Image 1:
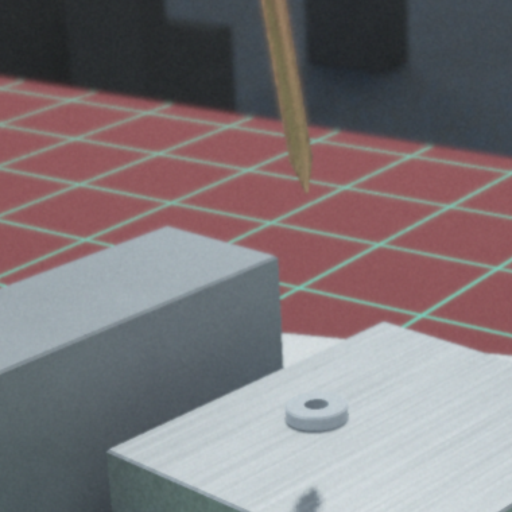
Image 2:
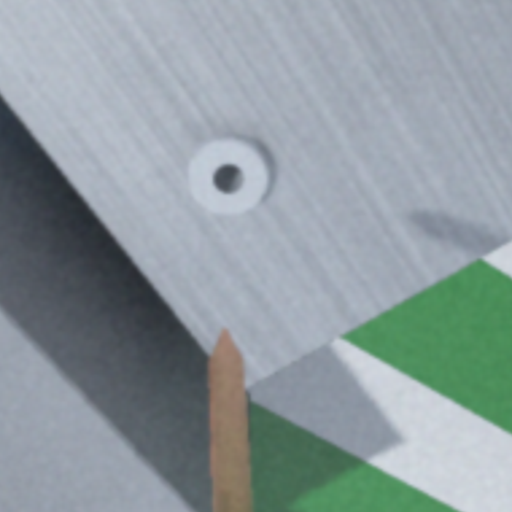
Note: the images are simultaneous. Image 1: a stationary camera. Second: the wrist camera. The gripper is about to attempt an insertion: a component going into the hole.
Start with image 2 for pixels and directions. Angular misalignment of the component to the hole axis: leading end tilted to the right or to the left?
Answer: left
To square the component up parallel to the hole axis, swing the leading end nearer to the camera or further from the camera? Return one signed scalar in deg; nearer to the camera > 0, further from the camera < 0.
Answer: -7
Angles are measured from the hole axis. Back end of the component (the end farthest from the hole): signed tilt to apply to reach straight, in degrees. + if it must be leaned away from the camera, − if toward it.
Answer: -7°
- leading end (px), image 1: (306, 192)
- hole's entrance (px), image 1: (316, 404)
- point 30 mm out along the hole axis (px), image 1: (310, 265)
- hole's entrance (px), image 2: (228, 178)
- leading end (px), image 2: (224, 329)
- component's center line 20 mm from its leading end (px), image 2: (229, 431)
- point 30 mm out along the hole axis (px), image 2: (226, 273)
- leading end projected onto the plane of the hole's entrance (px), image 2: (227, 178)
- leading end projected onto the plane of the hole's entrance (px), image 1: (316, 403)
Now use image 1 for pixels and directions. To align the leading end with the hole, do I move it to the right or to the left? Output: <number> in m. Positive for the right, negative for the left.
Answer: 0.000
